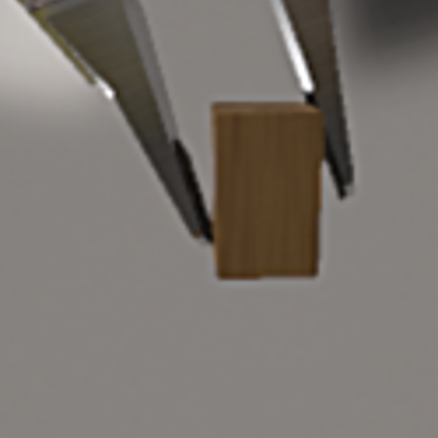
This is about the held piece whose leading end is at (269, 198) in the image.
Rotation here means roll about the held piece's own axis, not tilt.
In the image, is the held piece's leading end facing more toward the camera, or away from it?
Toward
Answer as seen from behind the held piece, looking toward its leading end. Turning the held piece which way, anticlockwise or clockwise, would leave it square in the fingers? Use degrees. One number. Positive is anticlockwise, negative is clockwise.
-20
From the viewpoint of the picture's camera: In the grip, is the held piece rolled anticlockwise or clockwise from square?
Clockwise
